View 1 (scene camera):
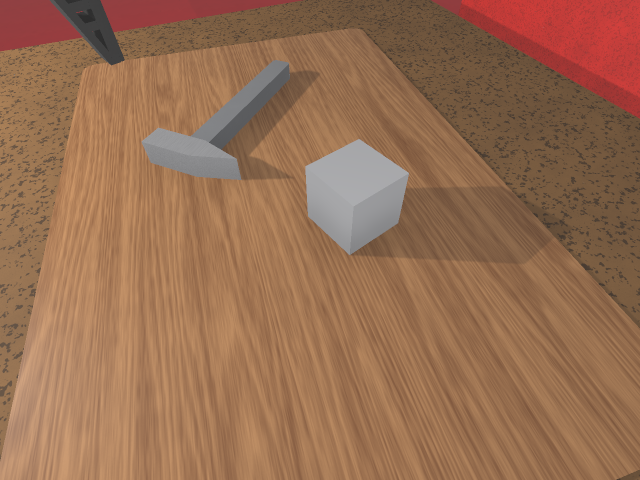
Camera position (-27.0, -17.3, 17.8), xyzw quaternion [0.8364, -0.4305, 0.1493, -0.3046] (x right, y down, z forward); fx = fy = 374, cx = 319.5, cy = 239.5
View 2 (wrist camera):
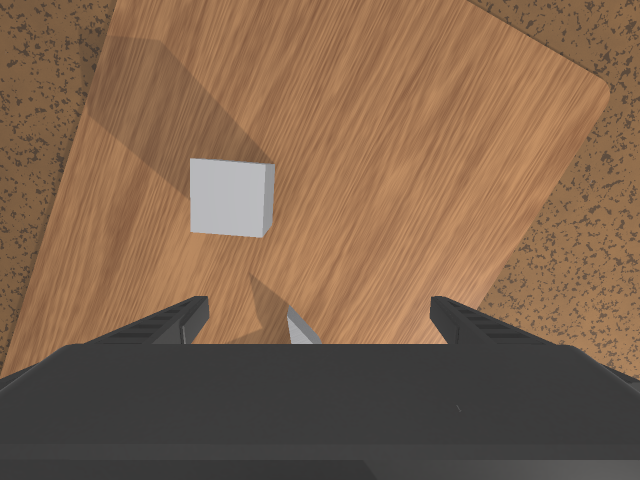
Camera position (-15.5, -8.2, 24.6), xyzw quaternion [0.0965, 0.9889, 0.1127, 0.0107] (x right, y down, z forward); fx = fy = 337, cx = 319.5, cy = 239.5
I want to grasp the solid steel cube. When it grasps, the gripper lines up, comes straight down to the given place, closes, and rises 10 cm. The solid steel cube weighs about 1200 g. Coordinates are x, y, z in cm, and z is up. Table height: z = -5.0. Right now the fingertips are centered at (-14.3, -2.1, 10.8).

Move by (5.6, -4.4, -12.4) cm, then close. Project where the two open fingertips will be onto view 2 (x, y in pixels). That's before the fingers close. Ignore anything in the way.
(175, 201) and (300, 201)

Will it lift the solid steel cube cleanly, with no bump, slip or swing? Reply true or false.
true

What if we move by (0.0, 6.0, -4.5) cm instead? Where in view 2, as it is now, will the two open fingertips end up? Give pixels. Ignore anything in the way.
(259, 365) and (418, 365)

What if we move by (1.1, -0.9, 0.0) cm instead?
(179, 291) and (402, 292)
